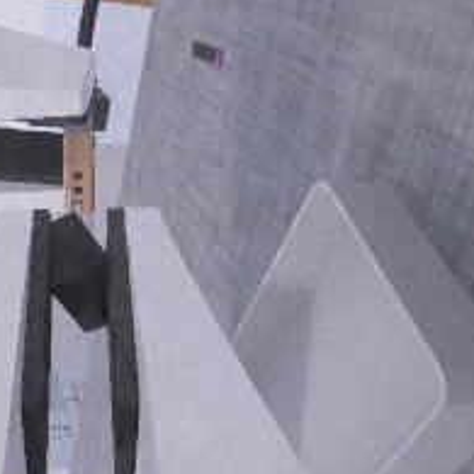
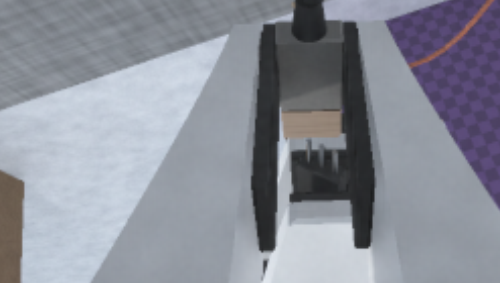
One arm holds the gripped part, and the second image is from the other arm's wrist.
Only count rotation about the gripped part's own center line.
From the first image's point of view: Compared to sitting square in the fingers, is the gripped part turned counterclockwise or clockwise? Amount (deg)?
counterclockwise, 30°
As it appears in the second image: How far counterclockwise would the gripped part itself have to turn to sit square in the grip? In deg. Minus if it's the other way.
30
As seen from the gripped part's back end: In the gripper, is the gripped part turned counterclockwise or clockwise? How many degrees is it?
counterclockwise, 30°
